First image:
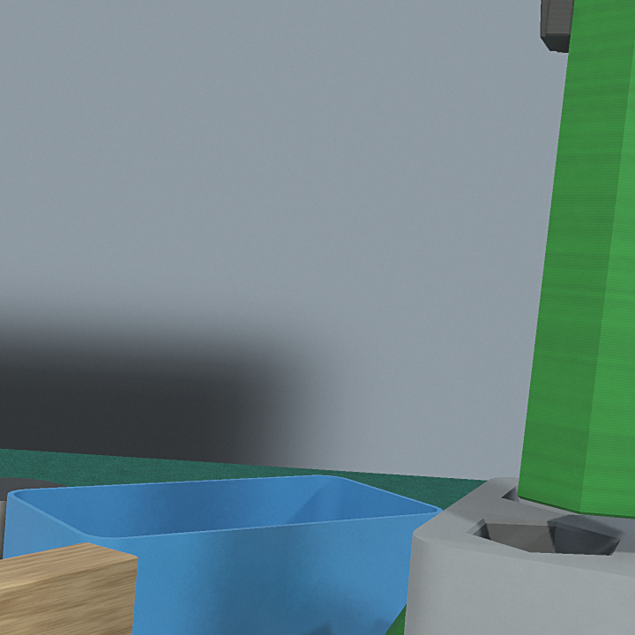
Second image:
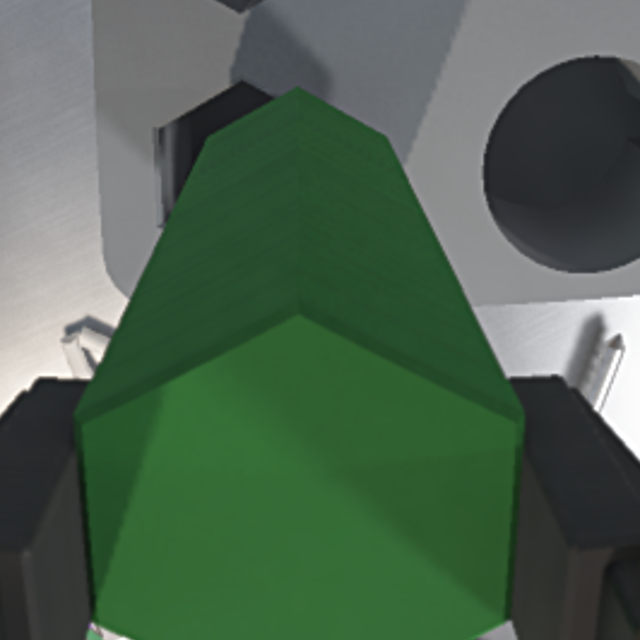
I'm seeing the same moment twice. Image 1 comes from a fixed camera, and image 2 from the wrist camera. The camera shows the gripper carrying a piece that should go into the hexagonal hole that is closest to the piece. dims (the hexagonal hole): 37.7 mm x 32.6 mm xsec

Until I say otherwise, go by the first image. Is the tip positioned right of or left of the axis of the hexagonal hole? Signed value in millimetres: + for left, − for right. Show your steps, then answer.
Tip at (590, 504), hexagonal hole at (544, 535)
Gap along the axis ≈ 9.1 mm
Pushed straight in, it lands at (587, 542)
Its miss has a component of 43.6 px right
Scale that way ≈ 4.22 px/mm
Offset = 43.6 / 4.22 = 10.3 mm
Final answer: -10.3
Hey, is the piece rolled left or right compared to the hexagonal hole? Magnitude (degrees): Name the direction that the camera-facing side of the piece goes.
Left, 1°
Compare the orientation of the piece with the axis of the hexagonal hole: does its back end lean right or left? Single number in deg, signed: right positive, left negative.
1
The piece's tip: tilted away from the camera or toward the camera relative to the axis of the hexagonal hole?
Toward
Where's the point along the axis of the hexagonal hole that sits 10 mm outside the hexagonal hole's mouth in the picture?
(547, 495)
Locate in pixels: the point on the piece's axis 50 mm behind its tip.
(614, 298)
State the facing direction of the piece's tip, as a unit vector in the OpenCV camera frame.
[-0.11, 0.99, 0.01]
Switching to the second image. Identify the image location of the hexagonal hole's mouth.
(244, 177)
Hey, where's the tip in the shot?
(297, 186)
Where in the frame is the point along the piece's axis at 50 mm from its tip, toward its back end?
(298, 262)
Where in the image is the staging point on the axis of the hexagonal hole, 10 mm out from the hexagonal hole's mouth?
(240, 190)
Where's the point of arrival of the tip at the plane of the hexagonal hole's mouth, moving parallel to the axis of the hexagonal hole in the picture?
(298, 174)
